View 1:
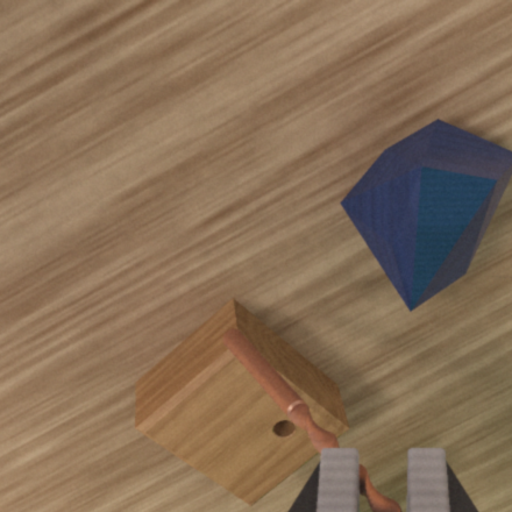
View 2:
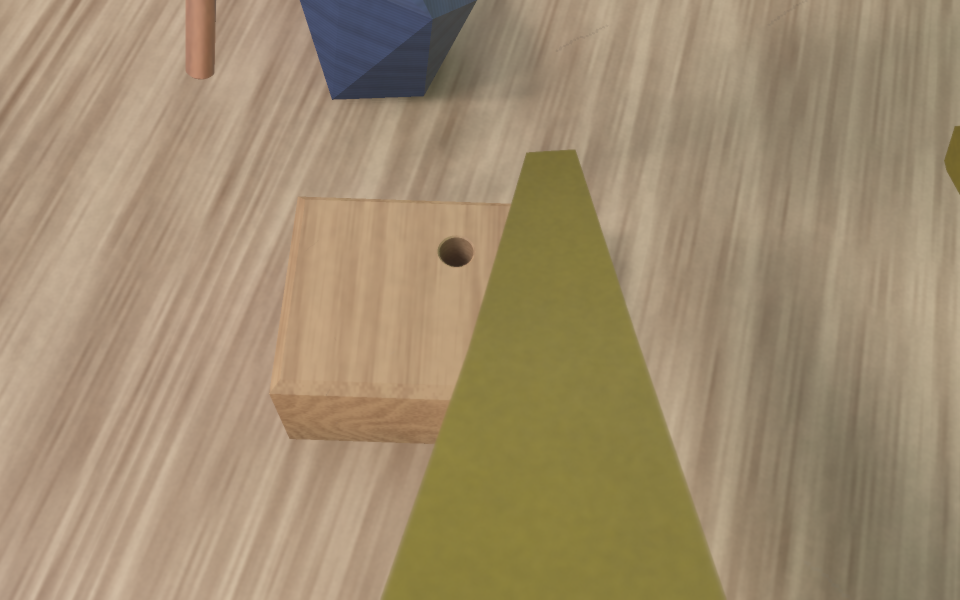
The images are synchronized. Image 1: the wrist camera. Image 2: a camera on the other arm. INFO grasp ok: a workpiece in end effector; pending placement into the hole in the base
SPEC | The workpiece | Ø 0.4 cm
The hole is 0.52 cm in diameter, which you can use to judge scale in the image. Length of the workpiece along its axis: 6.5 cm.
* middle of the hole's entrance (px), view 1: (284, 429)
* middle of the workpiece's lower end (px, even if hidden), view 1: (231, 336)
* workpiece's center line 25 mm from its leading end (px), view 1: (287, 399)
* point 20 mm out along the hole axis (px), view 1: (294, 486)
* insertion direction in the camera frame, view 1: [-0.20, -0.57, 0.80]
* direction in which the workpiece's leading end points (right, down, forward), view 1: [-0.52, -0.46, 0.72]
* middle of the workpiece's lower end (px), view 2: (200, 73)
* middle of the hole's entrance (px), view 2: (456, 251)
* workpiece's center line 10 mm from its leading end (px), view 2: (200, 10)
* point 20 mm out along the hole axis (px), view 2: (455, 173)
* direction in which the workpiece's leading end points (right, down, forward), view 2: [-0.20, 0.69, 0.69]
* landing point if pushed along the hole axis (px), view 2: (226, 148)
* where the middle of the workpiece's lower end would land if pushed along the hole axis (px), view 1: (225, 290)
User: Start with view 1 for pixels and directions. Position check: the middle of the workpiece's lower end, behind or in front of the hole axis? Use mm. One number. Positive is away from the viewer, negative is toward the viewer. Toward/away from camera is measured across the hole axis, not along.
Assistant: -40.5
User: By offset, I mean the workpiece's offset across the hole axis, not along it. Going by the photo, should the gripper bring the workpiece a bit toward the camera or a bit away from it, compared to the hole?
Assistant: A bit away from the camera, 40.5 mm.
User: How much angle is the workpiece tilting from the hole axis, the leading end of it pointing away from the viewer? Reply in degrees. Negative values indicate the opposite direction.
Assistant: 1
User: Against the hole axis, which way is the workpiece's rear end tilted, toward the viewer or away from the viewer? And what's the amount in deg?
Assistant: 1° toward
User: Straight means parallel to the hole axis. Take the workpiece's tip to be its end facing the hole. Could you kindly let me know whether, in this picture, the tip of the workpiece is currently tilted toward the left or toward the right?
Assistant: The tip is tilted toward the left.
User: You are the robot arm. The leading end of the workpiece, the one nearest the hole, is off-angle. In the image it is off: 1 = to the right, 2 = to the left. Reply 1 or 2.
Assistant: 2
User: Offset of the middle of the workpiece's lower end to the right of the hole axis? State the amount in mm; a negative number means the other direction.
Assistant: -8.1
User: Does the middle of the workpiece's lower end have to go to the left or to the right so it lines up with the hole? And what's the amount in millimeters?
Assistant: 8.1 mm right
